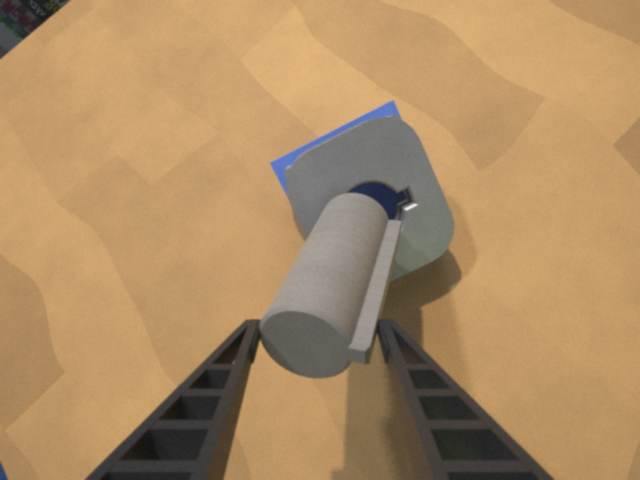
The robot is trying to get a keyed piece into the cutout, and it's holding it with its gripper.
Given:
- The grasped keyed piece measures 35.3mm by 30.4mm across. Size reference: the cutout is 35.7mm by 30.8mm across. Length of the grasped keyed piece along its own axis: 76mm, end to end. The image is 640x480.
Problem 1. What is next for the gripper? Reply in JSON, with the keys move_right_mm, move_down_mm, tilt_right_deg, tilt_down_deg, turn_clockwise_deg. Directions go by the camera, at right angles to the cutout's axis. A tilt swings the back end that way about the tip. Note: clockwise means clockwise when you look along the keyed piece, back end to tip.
{"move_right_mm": 8.4, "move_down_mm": -1.7, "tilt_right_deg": 18, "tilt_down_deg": -19, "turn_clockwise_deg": -27}

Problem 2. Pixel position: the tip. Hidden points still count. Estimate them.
[355, 222]

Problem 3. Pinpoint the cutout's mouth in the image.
[371, 215]

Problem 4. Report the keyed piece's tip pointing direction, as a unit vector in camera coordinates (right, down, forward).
[0.28, -0.52, 0.81]

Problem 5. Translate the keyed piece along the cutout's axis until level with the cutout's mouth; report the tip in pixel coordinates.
[353, 219]
